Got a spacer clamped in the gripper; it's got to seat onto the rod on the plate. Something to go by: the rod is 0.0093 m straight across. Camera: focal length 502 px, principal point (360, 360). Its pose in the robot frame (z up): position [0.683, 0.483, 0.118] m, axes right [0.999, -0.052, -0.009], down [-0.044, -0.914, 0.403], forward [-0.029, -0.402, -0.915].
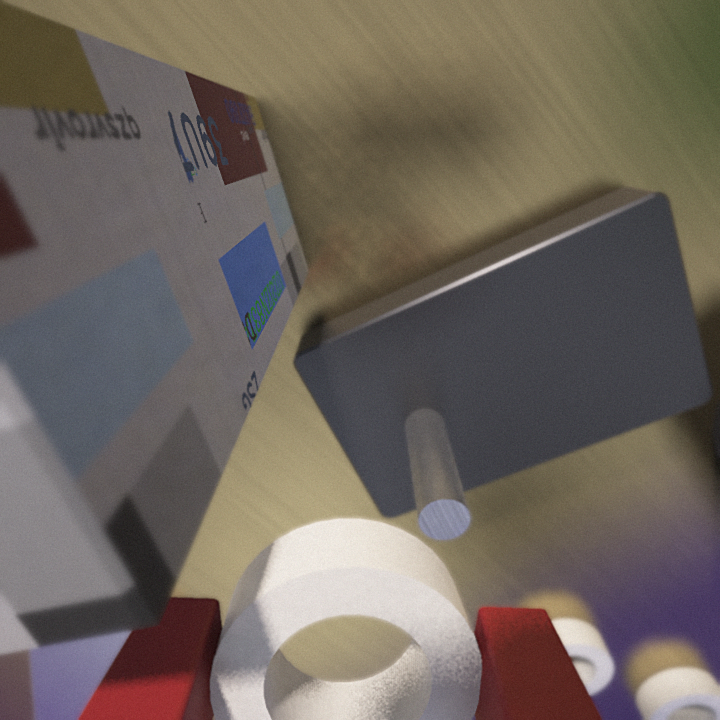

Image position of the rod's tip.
(444, 520)
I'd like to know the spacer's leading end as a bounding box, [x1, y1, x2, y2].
[228, 517, 459, 717]
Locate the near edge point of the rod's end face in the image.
(443, 499)
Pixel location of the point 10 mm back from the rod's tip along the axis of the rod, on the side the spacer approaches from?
(453, 563)
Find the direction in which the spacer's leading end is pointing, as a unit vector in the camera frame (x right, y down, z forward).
[-0.06, -0.22, 0.97]
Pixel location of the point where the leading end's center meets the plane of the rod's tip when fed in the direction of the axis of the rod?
(351, 475)
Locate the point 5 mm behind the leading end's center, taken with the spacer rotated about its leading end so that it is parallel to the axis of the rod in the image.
(343, 662)
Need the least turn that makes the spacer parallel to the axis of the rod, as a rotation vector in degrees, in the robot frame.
[11, -5, 0]
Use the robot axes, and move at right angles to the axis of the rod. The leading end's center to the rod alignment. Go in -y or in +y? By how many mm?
-y, 10.5 mm
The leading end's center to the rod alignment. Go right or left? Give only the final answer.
Right
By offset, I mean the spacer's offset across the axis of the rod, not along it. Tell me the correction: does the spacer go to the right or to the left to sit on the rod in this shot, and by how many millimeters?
To the right, 15.5 millimeters
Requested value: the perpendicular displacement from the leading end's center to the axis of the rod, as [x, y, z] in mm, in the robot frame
[16.1, -10.5, 0.0]
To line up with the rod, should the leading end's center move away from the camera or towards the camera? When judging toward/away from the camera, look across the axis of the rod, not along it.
Away
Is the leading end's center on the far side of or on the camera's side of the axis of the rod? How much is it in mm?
Camera's side, 11.4 mm
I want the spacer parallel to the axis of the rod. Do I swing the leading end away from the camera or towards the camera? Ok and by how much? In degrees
Towards, 11 degrees
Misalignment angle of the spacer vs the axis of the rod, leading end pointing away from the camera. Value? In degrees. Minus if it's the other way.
11
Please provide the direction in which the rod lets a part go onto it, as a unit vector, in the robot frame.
[0.00, 0.00, -1.00]
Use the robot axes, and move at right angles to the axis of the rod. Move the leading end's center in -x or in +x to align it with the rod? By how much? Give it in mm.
+x, 16.1 mm
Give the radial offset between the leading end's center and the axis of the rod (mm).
19.2 mm
